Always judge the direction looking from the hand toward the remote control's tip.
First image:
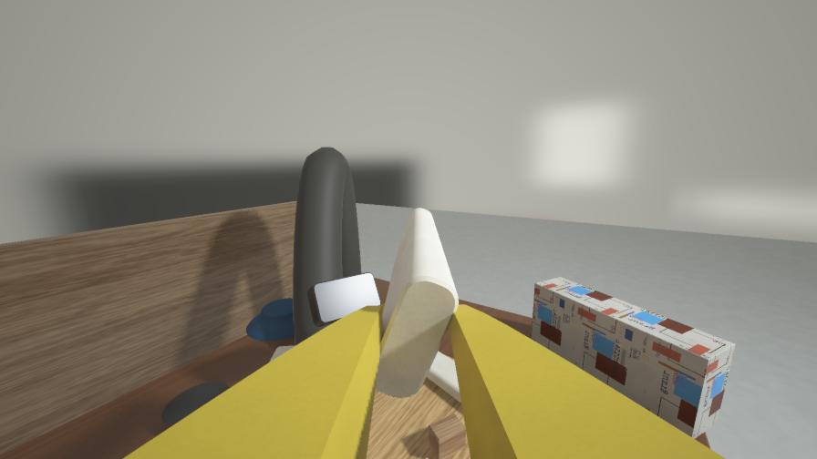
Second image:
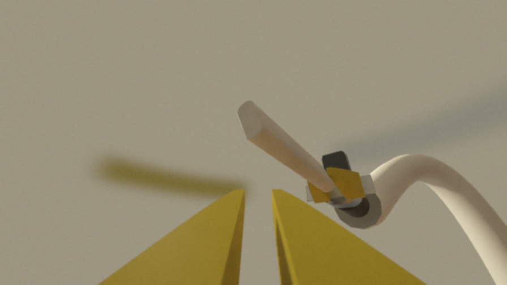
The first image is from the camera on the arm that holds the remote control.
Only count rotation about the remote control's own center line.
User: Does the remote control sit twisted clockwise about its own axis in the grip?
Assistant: yes
